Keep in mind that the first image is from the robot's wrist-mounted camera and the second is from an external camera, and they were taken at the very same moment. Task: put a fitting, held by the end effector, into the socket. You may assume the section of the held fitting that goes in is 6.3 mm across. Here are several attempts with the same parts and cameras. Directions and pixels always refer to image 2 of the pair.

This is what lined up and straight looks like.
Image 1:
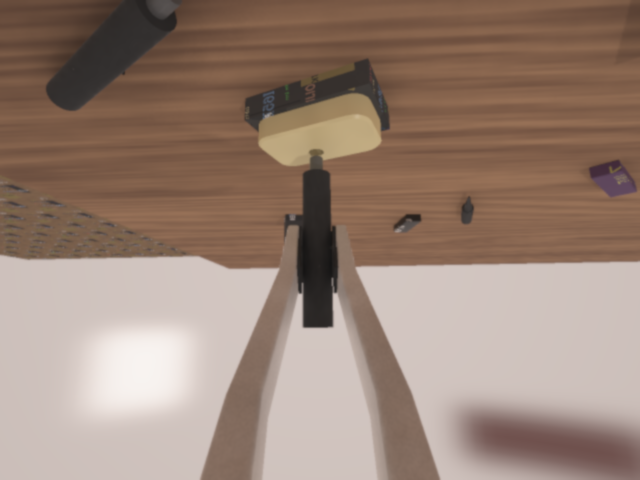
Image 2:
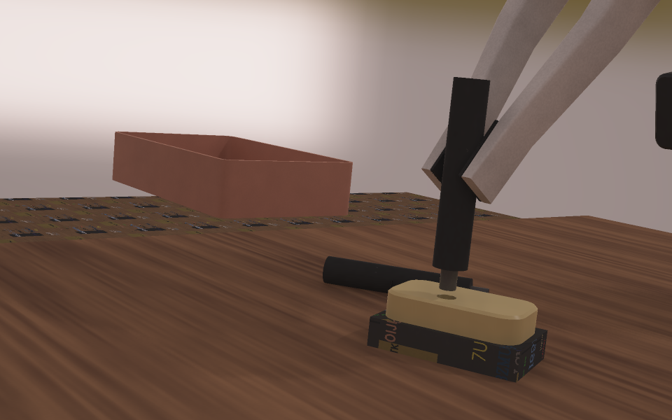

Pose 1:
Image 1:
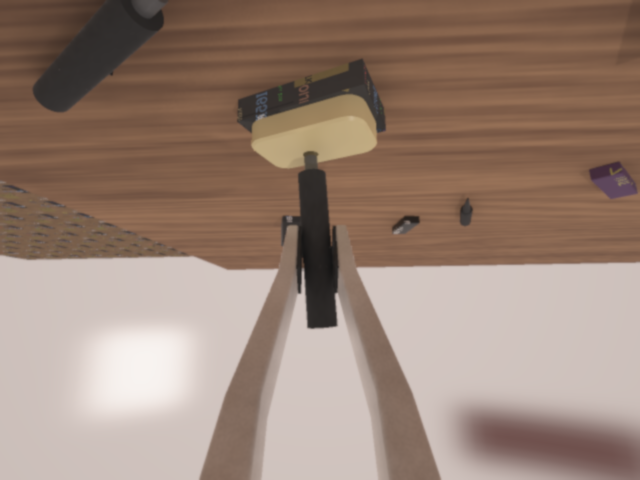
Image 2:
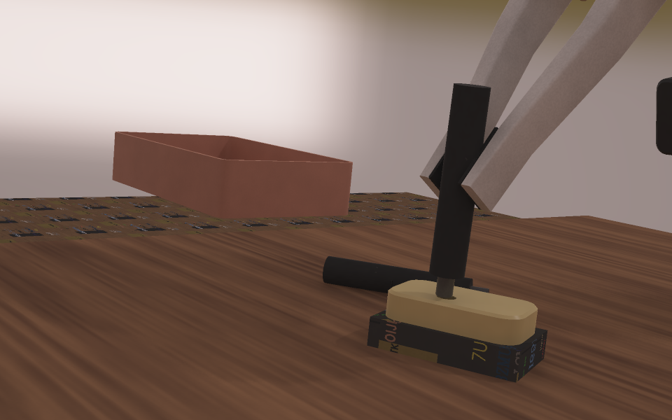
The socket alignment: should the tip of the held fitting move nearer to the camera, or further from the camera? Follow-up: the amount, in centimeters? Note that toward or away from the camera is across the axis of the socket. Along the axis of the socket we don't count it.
Further, 0.09 cm
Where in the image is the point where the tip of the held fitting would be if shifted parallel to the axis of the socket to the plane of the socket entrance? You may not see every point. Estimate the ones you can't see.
(443, 297)
